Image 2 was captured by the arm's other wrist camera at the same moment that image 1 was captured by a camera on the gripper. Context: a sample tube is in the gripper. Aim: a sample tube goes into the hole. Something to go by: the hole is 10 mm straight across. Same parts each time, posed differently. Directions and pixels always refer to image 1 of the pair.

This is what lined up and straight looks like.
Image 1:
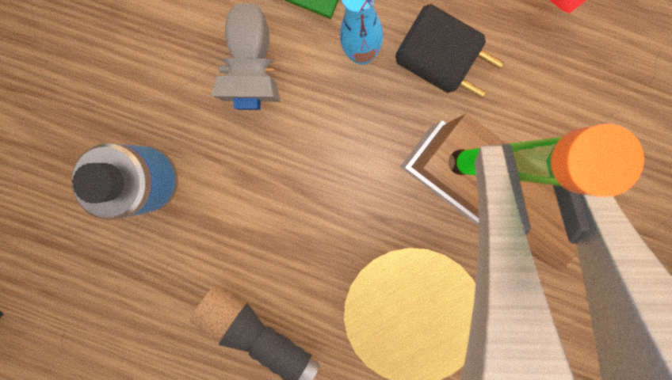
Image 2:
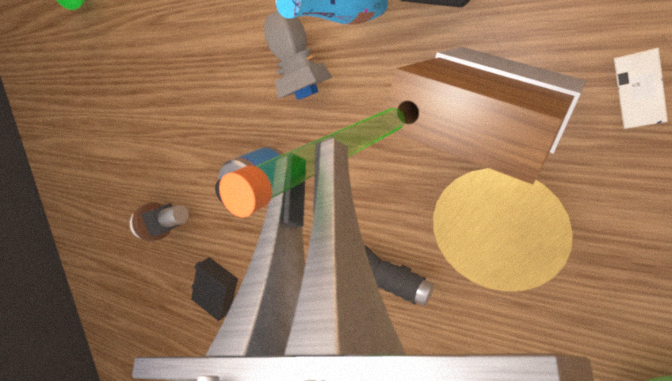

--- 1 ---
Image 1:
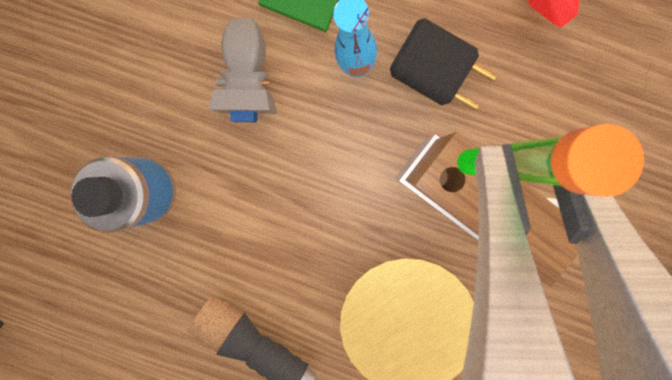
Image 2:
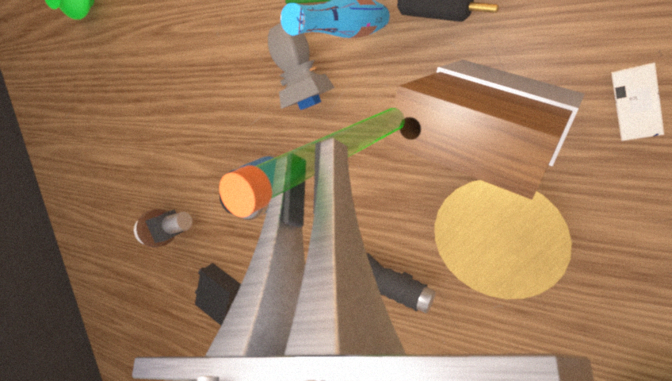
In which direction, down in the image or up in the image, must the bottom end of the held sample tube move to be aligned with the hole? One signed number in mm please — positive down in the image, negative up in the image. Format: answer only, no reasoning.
6.8
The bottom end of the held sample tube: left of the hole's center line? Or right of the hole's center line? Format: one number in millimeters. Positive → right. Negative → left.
2.8
